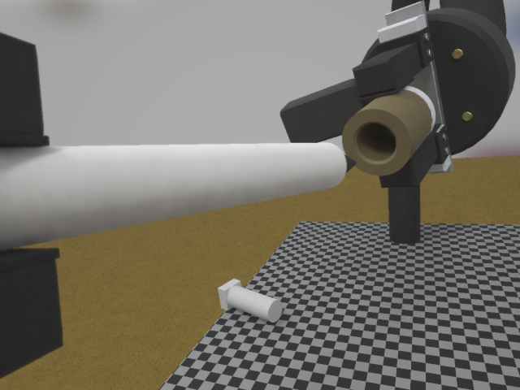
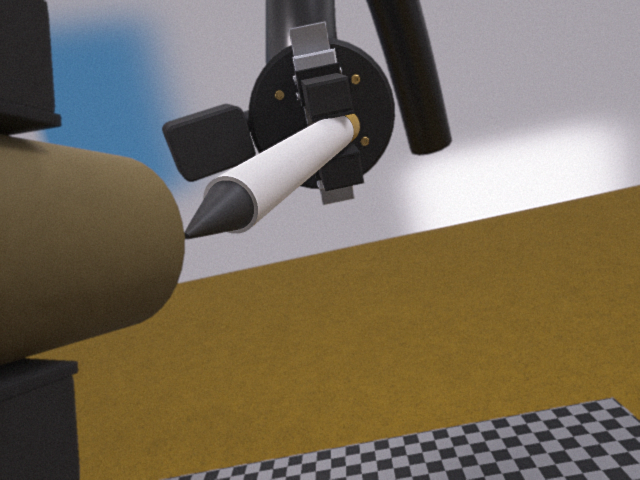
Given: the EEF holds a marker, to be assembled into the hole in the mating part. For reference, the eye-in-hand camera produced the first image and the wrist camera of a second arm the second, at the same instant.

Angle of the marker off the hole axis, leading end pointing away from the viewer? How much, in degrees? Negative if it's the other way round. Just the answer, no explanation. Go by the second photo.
0

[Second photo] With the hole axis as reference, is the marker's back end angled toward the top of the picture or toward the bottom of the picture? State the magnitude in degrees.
21 degrees up

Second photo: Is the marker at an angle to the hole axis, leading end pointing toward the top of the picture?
no

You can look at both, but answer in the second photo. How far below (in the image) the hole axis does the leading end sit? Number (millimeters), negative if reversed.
-0.3
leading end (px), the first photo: [354, 162]
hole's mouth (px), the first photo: [374, 143]
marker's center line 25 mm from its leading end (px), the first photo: [319, 166]
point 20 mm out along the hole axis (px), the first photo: [355, 162]
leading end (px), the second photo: [185, 236]
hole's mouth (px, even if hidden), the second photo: [112, 242]
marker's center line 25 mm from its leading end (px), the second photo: [237, 200]
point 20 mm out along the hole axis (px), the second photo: [182, 238]
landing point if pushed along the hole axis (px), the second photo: [111, 240]
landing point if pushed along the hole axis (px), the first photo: [375, 142]

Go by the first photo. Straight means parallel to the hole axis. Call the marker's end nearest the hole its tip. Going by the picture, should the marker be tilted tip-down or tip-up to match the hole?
tip-up

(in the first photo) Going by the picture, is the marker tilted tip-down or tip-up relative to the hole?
tip-down
